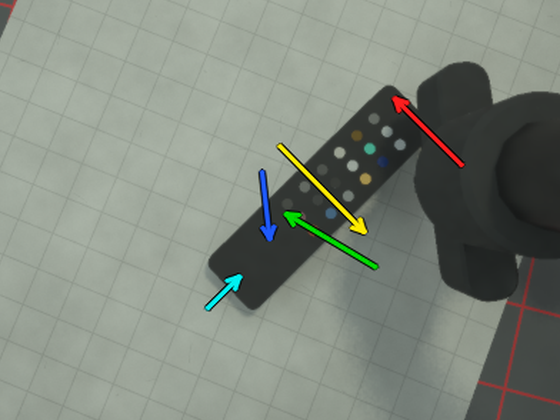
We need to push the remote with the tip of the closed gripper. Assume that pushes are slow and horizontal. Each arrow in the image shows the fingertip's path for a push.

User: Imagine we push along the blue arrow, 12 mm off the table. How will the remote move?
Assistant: It slides, and turns counterclockwise by about 15° (seen from above).
